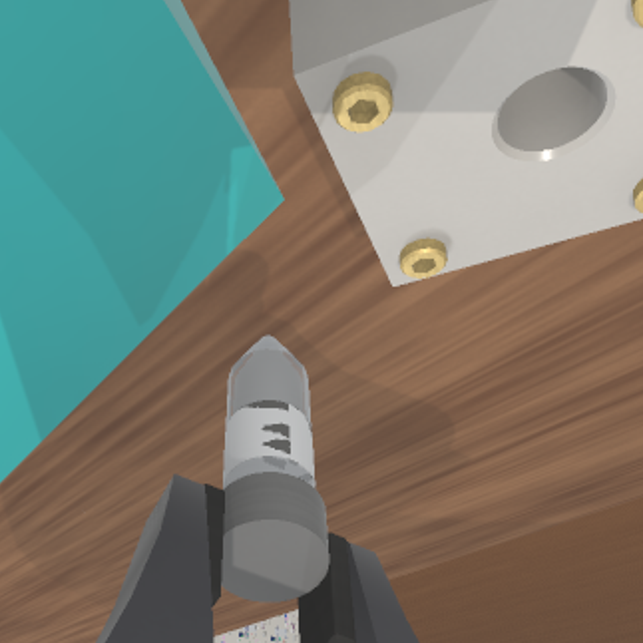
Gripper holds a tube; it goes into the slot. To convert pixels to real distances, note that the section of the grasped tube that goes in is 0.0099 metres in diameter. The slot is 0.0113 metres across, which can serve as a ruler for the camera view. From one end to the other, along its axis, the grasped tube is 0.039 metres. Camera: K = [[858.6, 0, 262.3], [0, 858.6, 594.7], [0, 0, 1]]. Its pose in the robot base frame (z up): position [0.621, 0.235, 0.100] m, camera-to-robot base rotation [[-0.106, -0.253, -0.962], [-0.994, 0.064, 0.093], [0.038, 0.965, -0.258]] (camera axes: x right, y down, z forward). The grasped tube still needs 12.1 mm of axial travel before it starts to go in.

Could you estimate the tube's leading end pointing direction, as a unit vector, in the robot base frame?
[-0.45, 0.01, -0.89]

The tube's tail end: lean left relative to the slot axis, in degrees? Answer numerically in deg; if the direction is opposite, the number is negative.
-3

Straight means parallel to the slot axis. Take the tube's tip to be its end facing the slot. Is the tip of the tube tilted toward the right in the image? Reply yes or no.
no

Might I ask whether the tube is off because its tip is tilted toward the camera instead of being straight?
No

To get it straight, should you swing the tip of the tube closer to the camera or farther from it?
closer

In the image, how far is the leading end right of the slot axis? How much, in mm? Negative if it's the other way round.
-35.1

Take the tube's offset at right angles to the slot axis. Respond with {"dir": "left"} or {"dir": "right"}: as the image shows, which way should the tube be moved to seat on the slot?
{"dir": "right"}

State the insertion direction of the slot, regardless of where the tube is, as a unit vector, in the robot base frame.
[0.00, 0.00, -1.00]

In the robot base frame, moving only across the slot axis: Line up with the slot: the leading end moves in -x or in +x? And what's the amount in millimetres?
+x, 19.9 mm

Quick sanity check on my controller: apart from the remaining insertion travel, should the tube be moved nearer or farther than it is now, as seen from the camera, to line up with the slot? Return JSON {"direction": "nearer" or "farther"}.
{"direction": "nearer"}

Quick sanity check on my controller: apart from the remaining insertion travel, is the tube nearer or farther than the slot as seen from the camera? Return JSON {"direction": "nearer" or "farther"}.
{"direction": "farther"}

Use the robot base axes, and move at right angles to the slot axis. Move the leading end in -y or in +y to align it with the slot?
-y
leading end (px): [267, 344]
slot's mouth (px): [552, 117]
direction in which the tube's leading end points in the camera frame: [0.00, -0.75, 0.67]
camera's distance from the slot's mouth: 11.0 cm
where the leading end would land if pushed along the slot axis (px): [264, 263]
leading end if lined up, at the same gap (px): [566, 212]
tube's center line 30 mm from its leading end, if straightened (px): [277, 564]
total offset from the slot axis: 38.8 mm
